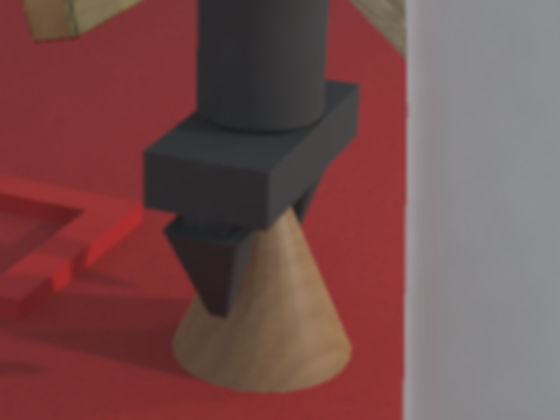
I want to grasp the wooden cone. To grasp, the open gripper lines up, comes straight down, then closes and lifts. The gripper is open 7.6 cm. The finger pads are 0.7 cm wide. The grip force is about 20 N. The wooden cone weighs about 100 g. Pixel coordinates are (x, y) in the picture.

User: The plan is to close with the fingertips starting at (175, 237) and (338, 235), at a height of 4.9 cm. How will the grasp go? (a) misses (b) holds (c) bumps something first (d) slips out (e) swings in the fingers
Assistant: d
